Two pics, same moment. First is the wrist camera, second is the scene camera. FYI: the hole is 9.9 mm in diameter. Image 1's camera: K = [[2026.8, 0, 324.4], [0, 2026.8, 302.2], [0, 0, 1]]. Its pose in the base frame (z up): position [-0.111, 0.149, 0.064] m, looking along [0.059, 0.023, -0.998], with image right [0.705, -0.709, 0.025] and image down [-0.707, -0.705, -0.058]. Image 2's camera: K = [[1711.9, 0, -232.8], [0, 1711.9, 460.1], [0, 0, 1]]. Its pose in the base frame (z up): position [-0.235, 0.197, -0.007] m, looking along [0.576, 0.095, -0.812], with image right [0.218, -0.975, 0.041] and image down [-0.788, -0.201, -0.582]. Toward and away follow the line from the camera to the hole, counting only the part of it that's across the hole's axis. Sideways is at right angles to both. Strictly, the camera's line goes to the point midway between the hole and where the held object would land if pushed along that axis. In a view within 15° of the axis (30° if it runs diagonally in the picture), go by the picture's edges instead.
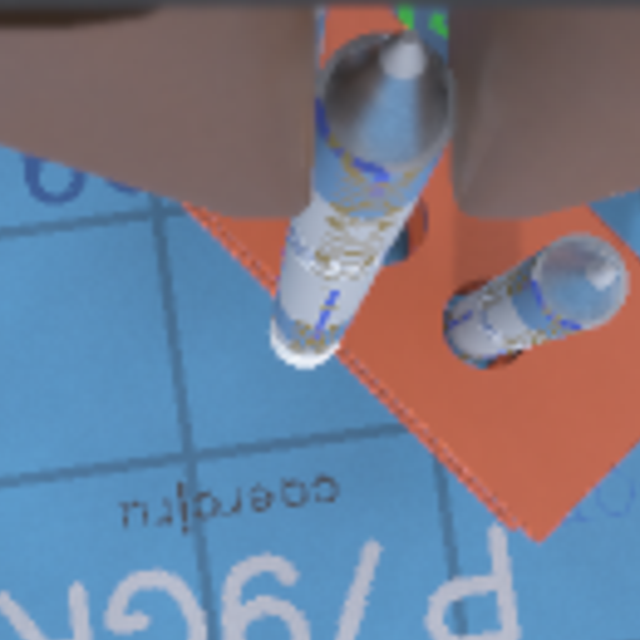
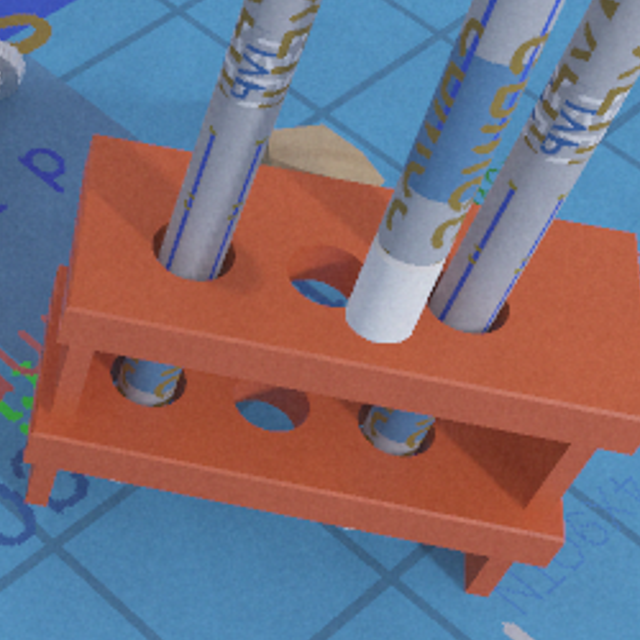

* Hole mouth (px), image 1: x=383, y=220
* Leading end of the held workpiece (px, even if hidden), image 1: x=304, y=332
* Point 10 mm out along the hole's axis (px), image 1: x=388, y=210
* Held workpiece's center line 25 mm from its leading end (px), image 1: x=314, y=304
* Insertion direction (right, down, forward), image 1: [-0.03, 0.06, 1.00]
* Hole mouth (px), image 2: x=329, y=275
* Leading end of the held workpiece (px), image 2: x=376, y=325
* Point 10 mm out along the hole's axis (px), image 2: x=356, y=216
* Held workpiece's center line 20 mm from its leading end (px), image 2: x=437, y=185
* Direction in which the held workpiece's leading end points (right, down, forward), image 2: [-0.03, 0.63, 0.77]
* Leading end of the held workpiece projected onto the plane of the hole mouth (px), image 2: x=349, y=377
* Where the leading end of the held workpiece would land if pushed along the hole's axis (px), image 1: x=303, y=336

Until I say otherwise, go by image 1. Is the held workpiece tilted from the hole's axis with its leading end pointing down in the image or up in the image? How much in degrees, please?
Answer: 3 degrees down

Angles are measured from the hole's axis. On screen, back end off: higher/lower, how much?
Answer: Higher, 3°

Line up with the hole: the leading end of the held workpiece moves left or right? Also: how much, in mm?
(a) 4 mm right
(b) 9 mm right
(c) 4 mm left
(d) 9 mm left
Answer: b

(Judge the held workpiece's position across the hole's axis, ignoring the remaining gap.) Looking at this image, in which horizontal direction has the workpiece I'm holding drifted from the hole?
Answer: To the left.

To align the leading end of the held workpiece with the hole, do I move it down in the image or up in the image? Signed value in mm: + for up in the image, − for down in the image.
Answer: +13

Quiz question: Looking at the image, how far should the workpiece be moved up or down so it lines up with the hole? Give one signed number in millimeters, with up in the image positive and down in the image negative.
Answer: +13 mm

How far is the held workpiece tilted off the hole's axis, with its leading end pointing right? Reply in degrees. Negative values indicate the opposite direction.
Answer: -1

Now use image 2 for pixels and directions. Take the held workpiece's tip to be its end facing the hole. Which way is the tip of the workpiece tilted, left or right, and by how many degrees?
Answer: Right, 2 degrees

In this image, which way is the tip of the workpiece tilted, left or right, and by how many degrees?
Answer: Right, 2 degrees
